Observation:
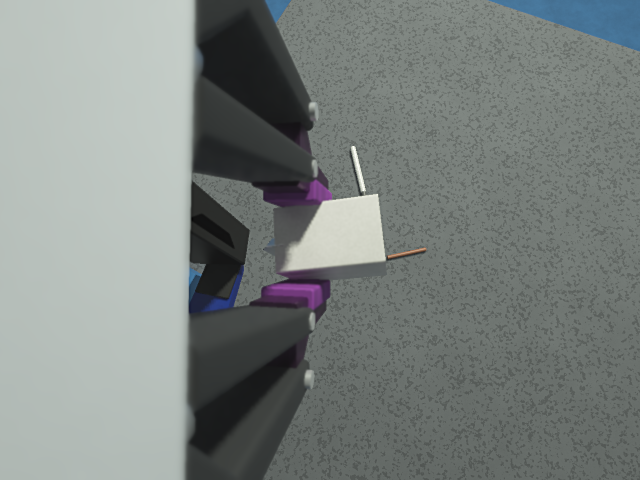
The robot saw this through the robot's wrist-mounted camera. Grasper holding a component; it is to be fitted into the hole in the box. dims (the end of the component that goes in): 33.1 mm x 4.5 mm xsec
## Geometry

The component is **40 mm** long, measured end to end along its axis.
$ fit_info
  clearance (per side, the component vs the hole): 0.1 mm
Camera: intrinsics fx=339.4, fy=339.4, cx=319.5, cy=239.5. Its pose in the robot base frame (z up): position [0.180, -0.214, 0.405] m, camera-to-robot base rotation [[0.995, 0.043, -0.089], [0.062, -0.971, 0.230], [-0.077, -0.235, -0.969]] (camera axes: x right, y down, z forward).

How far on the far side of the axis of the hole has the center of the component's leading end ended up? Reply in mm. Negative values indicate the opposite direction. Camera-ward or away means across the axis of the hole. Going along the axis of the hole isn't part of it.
6

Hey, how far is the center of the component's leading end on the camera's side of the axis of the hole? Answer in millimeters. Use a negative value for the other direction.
-6

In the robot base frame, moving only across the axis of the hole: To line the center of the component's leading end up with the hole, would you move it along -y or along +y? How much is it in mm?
+y, 6 mm

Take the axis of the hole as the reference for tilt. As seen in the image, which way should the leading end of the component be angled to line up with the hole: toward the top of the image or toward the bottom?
top

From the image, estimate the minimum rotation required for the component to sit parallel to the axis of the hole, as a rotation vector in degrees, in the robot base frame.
[1, 0, -7]

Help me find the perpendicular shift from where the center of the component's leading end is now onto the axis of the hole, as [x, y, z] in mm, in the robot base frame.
[-0.9, 5.9, 7.4]

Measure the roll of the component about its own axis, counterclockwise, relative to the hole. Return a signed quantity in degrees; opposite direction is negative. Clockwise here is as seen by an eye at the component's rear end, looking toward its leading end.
5

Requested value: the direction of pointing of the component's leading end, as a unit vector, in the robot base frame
[-0.98, -0.13, -0.12]

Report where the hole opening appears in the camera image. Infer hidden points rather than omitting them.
(215, 230)

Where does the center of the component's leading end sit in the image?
(271, 251)

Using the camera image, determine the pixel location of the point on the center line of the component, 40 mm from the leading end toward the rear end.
(381, 239)

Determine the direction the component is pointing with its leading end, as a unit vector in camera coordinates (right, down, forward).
[-0.98, 0.11, 0.18]

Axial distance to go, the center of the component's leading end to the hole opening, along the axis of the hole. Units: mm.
19 mm

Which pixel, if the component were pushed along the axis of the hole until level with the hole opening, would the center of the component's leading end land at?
(223, 250)

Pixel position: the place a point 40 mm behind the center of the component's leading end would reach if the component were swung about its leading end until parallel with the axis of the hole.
(382, 253)
